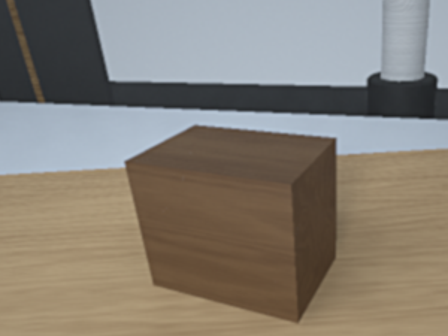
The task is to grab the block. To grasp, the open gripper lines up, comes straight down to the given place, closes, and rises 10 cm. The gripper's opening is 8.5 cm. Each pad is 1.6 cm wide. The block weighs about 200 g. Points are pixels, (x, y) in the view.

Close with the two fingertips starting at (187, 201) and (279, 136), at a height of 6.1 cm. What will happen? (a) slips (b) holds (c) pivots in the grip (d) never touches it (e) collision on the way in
b
